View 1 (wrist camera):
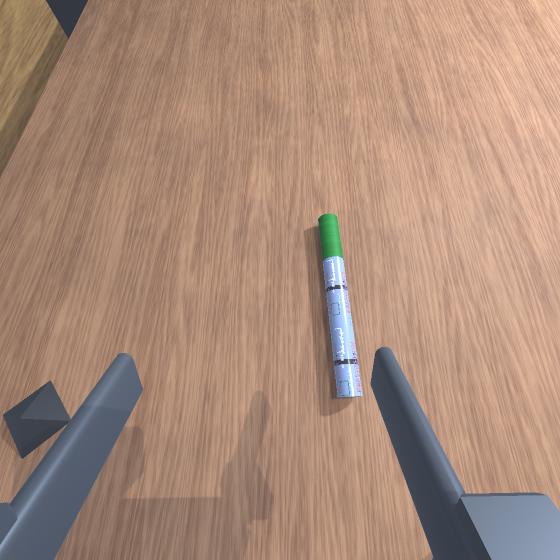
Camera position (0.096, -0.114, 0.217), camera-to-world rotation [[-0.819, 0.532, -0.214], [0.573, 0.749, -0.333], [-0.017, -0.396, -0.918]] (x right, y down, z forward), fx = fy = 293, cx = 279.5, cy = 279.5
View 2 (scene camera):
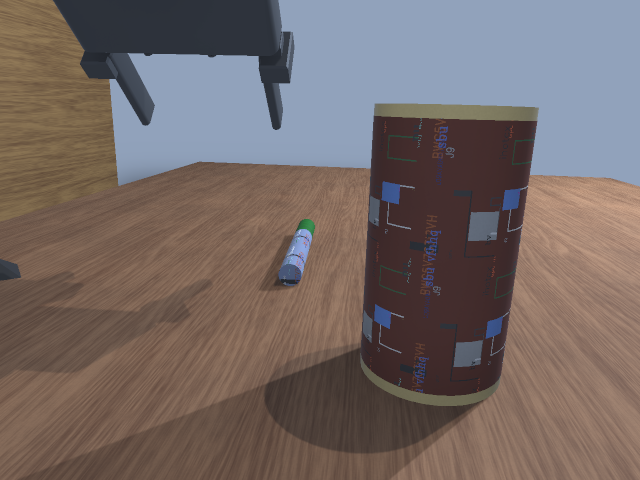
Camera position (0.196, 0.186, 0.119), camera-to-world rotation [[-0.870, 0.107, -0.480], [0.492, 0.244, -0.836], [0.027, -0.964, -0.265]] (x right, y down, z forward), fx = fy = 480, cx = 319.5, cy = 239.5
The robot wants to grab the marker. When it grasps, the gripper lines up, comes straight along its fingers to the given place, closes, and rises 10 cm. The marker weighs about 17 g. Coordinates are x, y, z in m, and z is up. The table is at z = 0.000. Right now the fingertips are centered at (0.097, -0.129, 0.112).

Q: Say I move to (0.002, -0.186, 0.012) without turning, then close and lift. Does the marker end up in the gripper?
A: Yes.

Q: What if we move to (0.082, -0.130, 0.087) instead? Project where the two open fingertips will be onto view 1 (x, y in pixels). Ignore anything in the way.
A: (199, 356) and (383, 351)

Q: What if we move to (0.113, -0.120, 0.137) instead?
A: (49, 433) and (379, 426)

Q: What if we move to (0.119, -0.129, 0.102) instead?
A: (95, 411) and (318, 406)

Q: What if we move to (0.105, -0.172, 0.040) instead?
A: (153, 332) and (283, 329)
